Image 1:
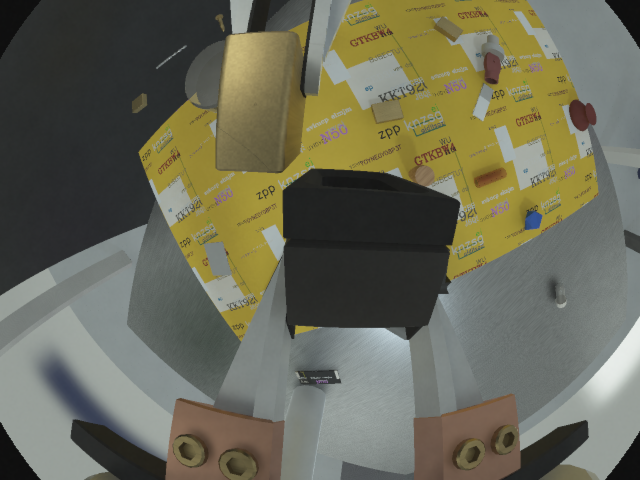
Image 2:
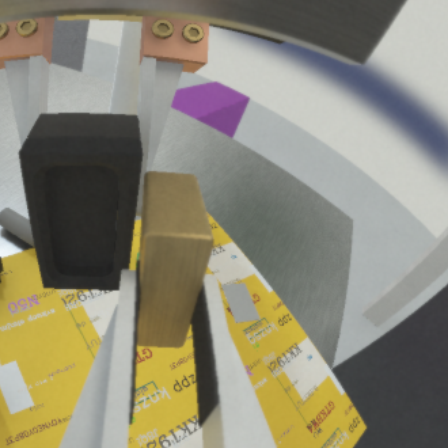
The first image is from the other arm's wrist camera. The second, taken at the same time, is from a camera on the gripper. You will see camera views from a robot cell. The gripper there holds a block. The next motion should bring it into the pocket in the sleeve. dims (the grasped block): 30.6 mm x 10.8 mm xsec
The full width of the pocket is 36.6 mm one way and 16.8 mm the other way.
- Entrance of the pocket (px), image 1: (358, 176)
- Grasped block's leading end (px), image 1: (268, 159)
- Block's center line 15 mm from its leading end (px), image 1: (274, 87)
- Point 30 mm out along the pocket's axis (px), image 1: (363, 51)
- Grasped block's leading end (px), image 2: (164, 232)
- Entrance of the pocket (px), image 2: (81, 235)
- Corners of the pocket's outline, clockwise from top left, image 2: (39, 170), (120, 171), (113, 282), (55, 281)
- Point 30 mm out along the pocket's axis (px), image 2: (70, 347)
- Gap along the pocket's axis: 3.4 mm
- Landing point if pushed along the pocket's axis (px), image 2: (162, 222)
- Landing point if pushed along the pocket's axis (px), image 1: (268, 175)
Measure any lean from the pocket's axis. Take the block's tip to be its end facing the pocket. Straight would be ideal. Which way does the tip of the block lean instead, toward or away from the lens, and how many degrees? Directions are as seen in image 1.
Away from the lens, 5°
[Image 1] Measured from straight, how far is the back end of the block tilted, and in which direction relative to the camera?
5°, toward the camera
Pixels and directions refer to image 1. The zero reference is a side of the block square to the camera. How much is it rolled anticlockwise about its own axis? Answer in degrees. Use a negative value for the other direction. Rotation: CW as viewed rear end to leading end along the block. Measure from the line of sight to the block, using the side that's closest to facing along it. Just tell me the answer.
-12
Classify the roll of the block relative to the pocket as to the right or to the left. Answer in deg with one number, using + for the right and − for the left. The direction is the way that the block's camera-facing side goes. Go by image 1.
3
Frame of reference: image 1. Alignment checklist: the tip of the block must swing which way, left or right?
right
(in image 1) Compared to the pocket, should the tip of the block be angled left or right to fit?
Right.
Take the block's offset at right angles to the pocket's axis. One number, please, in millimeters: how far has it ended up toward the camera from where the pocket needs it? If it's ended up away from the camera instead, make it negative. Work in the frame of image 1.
+4.0 mm
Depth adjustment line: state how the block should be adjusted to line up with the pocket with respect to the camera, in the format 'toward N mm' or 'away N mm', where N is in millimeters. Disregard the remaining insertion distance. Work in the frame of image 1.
away 4.0 mm
